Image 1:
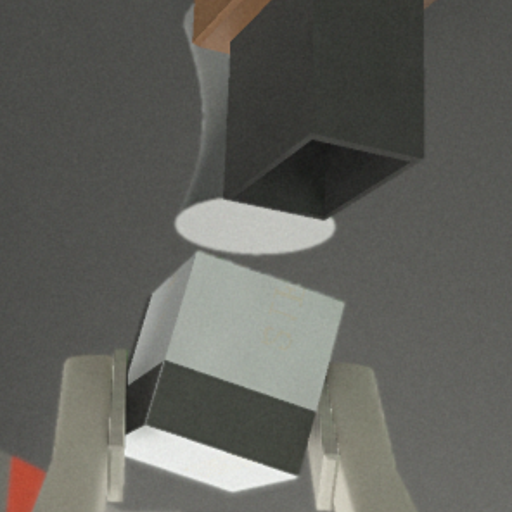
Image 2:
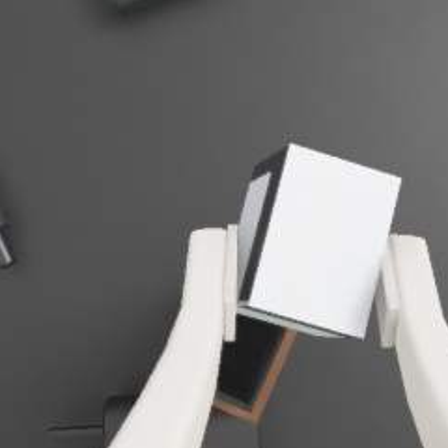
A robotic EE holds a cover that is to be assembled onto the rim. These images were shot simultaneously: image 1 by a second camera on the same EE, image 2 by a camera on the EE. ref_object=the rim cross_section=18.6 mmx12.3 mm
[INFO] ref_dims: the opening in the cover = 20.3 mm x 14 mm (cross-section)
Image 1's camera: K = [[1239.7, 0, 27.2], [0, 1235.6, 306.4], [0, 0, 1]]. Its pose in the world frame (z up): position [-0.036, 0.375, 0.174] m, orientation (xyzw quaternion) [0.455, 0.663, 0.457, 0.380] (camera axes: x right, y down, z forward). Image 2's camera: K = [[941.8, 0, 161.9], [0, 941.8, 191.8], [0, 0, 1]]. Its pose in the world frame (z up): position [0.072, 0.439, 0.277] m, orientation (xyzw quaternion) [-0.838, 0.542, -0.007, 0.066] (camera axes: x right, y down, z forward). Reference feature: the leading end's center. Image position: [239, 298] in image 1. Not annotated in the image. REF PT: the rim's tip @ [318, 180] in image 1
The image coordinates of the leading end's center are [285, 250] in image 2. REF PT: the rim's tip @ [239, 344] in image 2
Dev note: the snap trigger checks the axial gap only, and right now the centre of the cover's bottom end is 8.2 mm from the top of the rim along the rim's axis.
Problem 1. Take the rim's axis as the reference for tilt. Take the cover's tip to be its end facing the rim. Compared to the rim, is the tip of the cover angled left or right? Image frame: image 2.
Left.
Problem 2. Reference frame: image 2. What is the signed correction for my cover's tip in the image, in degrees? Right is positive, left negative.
13°
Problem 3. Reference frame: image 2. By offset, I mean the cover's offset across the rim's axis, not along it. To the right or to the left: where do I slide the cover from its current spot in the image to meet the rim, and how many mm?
To the left, 7.1 mm
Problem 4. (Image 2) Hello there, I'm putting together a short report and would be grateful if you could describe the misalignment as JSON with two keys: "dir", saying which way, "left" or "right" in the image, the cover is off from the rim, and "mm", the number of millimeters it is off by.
{"dir": "right", "mm": 7.1}
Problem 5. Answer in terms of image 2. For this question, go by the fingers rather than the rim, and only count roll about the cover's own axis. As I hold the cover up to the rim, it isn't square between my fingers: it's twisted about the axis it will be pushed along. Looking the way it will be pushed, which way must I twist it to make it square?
Counterclockwise
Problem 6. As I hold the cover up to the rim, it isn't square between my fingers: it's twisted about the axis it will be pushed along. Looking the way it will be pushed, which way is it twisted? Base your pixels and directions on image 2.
Clockwise
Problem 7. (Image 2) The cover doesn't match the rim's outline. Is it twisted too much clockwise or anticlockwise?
anticlockwise
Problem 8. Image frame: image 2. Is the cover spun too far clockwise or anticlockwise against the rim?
anticlockwise
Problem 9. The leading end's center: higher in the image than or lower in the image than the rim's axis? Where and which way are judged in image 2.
Higher
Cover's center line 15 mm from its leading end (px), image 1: [203, 424]
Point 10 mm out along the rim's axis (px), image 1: [316, 272]
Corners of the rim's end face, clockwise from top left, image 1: [223, 199], [311, 133], [424, 159], [324, 220]
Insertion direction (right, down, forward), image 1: [0.09, -0.95, 0.29]
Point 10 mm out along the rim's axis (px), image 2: [240, 347]
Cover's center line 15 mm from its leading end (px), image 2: [316, 242]
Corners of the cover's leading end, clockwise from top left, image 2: [254, 166], [351, 196], [317, 336], [217, 307]
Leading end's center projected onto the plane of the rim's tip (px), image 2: [281, 253]
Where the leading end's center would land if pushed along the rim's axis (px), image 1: [241, 229]
